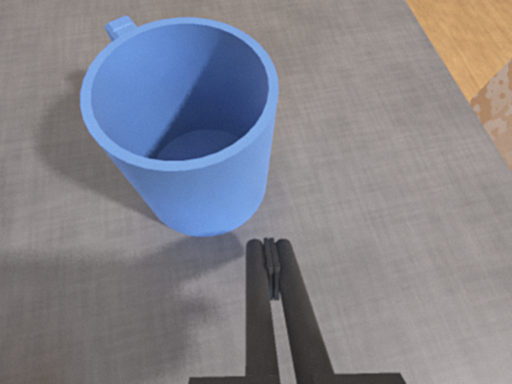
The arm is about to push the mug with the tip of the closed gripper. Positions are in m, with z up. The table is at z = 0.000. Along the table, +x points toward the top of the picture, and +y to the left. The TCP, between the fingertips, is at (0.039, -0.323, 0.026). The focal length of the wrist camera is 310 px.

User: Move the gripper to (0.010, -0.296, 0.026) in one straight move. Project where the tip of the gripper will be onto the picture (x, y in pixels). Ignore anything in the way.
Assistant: (205, 320)

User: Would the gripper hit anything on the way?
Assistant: No

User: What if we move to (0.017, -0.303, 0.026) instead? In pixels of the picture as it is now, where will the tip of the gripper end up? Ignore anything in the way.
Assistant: (223, 303)
